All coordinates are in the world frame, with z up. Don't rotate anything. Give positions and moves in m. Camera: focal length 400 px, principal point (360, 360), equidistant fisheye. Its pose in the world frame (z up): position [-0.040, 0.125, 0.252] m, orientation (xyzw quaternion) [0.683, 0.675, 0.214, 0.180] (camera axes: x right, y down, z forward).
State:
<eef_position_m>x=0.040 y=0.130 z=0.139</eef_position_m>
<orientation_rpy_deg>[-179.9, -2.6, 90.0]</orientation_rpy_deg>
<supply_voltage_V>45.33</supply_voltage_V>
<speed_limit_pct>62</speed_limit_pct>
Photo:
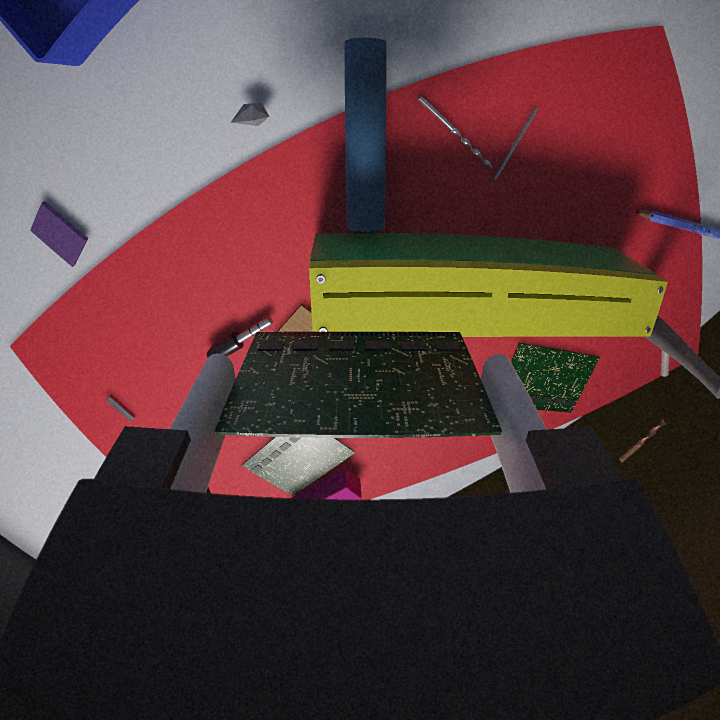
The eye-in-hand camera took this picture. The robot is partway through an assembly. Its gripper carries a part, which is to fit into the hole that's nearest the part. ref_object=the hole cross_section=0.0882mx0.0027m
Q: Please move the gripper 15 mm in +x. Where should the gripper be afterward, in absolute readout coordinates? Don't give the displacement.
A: x=0.055 y=0.130 z=0.139
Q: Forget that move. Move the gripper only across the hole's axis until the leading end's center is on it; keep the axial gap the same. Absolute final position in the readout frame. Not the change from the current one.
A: x=0.038 y=0.158 z=0.139
